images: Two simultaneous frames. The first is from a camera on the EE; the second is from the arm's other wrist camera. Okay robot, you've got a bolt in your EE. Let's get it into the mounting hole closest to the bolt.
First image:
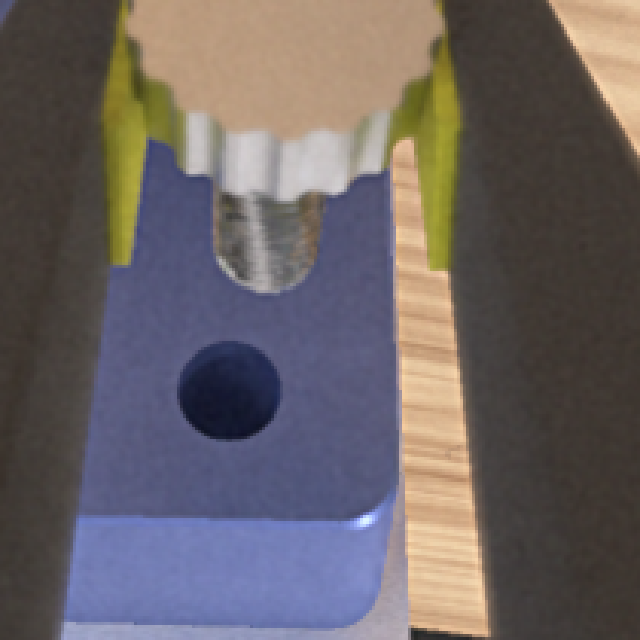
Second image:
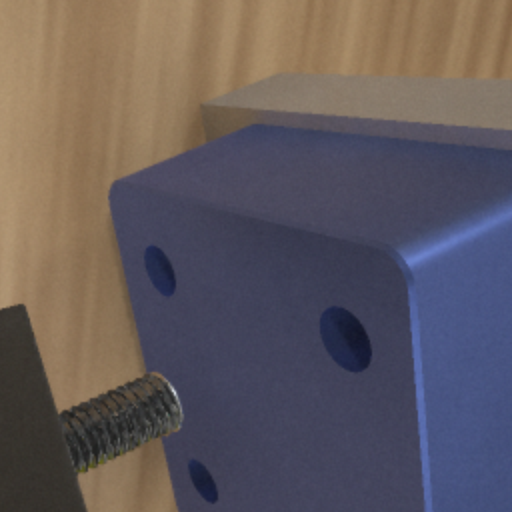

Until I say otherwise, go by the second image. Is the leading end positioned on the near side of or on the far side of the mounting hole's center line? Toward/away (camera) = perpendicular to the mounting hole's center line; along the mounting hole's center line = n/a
Near side

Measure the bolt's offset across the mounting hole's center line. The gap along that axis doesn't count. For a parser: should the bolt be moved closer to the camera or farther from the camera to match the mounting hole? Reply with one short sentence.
It should be moved farther from the camera.
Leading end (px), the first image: [266, 246]
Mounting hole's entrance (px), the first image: [229, 390]
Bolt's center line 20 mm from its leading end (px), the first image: [276, 104]
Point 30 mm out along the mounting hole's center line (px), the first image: [221, 227]
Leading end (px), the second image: [165, 400]
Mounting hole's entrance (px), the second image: [344, 339]
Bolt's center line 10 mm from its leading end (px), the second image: [94, 432]
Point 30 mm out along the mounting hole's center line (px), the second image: [149, 435]
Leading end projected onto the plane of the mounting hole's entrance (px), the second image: [341, 316]
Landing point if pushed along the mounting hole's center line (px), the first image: [266, 388]

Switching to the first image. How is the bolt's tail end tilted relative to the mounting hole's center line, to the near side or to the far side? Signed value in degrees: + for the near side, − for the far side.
0
